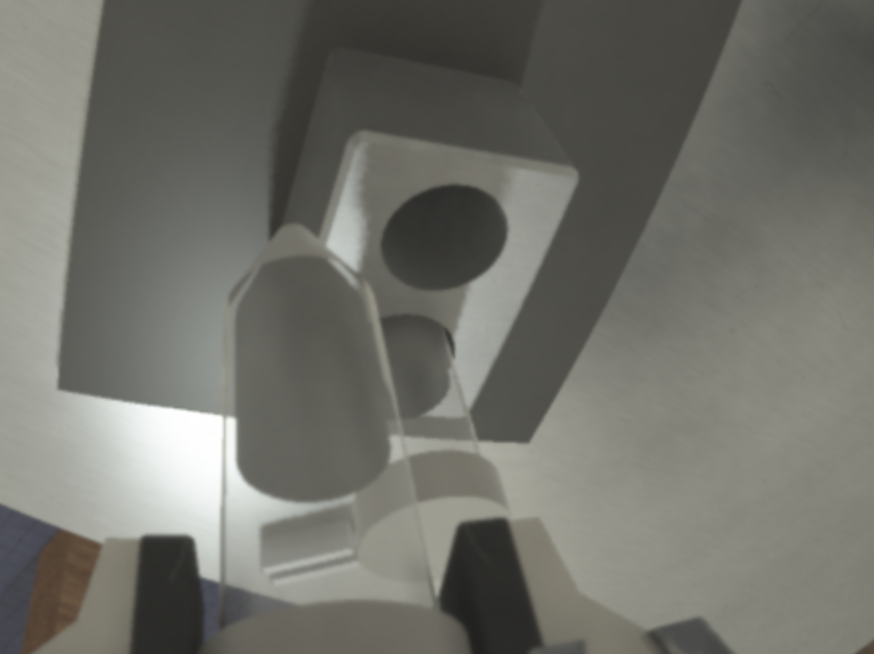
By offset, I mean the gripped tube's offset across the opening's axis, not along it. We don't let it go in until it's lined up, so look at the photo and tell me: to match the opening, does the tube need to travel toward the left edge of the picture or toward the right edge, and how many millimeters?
Toward the right edge, 30.8 mm
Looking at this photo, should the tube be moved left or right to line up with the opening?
It should be moved right.
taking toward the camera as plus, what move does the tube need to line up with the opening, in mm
-21.5 mm
